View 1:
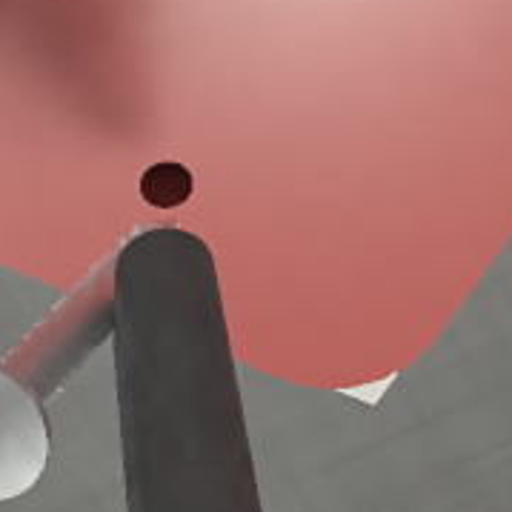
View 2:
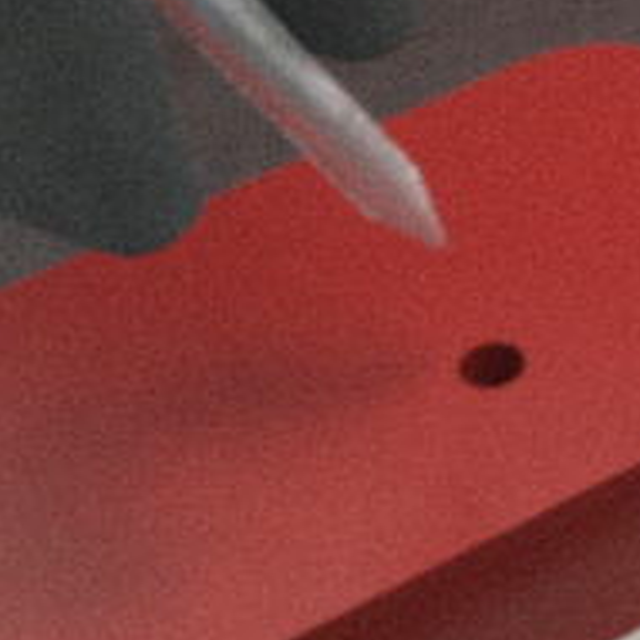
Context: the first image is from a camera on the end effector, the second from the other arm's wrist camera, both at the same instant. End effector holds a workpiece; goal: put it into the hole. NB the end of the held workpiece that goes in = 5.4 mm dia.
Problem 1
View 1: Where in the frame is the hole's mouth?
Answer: (166, 185)
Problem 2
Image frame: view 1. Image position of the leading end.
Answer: (176, 220)
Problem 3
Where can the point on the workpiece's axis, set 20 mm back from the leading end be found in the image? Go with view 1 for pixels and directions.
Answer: (109, 291)
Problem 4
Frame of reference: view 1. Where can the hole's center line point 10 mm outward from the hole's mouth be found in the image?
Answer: (173, 231)
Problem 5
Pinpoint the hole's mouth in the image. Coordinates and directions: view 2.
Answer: (491, 365)
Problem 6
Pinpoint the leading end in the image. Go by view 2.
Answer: (441, 244)
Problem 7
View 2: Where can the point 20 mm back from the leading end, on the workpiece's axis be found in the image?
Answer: (307, 105)
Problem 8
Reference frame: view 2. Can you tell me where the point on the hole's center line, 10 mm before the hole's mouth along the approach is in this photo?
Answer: (473, 276)
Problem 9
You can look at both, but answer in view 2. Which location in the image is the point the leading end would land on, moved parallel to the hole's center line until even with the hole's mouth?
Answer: (465, 356)
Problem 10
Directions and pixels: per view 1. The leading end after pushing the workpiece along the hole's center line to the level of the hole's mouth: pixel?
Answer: (166, 162)
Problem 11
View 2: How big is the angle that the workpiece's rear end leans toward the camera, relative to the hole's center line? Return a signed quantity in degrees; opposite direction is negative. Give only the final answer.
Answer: 11
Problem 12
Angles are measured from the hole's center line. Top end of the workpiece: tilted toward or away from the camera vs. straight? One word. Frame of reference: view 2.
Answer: toward
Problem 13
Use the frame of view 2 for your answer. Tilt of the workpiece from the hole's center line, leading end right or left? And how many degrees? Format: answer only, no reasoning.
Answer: 22° right
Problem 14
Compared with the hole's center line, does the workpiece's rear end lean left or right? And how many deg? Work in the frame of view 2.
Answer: 22° left
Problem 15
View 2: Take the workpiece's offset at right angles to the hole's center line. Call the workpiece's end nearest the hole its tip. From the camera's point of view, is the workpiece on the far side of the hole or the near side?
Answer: The far side
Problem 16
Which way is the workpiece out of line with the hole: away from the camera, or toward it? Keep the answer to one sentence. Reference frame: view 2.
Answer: It is out of line away from the camera.
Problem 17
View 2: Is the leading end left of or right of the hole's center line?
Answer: left
